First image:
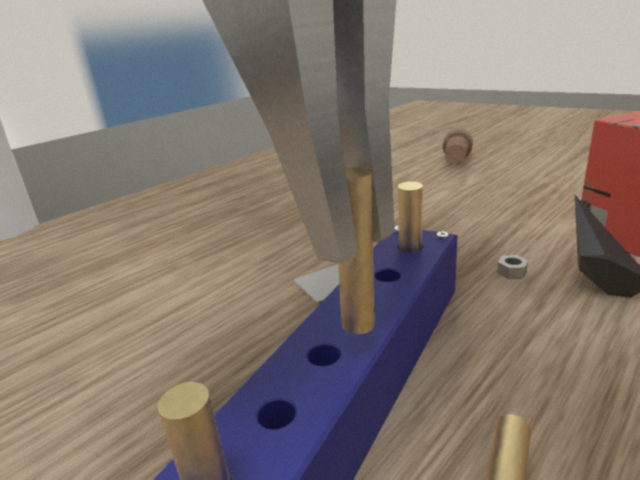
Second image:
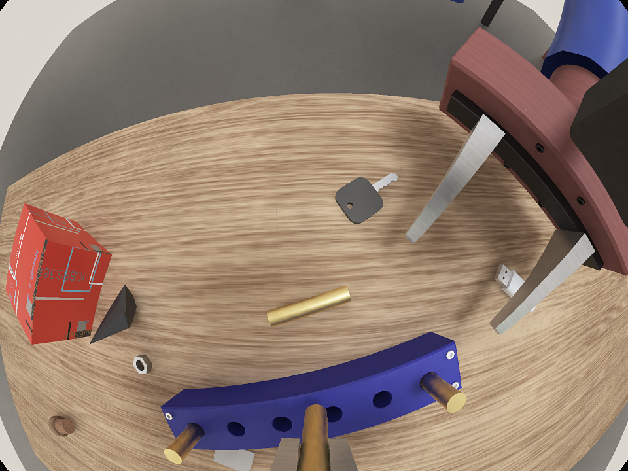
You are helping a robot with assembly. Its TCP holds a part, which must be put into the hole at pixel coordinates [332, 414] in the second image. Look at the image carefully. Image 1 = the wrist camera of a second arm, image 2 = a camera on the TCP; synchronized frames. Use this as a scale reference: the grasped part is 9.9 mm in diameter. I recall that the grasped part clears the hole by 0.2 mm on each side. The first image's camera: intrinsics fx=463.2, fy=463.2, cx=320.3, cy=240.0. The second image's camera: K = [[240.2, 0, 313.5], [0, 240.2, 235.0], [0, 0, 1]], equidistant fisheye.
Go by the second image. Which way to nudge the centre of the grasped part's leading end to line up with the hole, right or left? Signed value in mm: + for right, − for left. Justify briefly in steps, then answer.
Leading end at [316, 413], hole at [332, 414]
Gap along the axis ≈ 10.1 mm
Pushed straight in, it lands at [315, 403]
Its miss has a component of 15.6 px left
Scale that way ≈ 2.03 px/mm
Offset = 15.6 / 2.03 = 7.7 mm
Answer: 7.7
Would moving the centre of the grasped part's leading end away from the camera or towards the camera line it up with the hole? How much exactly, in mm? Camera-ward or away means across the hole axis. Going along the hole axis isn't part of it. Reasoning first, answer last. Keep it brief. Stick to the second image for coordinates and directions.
The second image: leading end at [316, 413], hole at [332, 414]
The first image: leading end at [358, 324], hole at [323, 354]
Let g be the gap along the axis, d the offset away from the second image's camera, and s the offset to the right in the second image
s ≈ -7.7 mm
In the second image it looks -1.9 mm out along the axis: 0.53 g + 0.84 d + 0.05 s = -1.9
In the first image it looks 7.7 mm out along the axis: 0.77 g + 0.44 d - 0.46 s = 7.7
Solving: g = 10.1 mm, d = -8.1 mm
Answer: Away, 8.1 mm
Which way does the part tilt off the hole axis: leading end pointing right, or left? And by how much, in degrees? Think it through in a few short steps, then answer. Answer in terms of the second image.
Leading end at [316, 413]
30 mm back along its center line: [314, 453]
If it were straight, that would be at [316, 453]
The difference has a component of 2.3 px left
At about 2.92 px/mm, that's 2.3 / 2.92 = 0.8 mm
Its back end leans asin(0.8 / 30) = 2° that way, so its leading end points right
Answer: Right, 2°
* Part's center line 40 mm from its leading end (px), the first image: [353, 199]
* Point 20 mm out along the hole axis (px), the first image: [318, 300]
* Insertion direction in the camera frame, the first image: [0.08, 0.90, 0.43]
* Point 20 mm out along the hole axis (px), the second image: [335, 436]
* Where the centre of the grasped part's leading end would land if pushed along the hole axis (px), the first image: [359, 350]
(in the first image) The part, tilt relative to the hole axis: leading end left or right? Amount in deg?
Left, 1°
